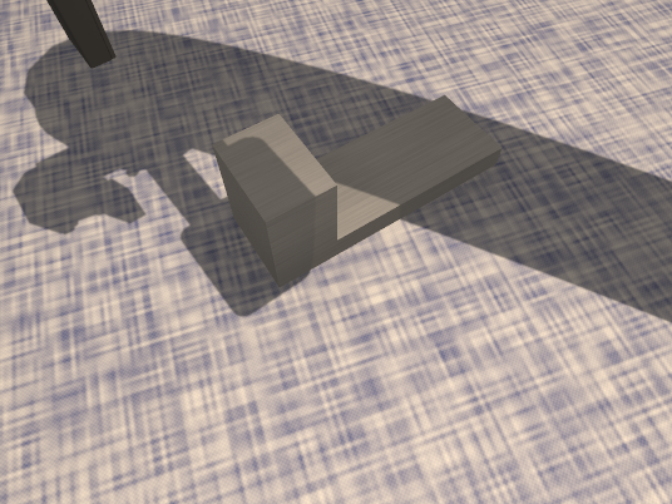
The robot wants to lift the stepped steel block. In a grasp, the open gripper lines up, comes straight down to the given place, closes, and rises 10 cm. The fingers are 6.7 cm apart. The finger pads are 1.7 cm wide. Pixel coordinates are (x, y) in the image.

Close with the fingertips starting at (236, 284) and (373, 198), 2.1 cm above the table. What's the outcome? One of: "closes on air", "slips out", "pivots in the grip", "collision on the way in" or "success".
success
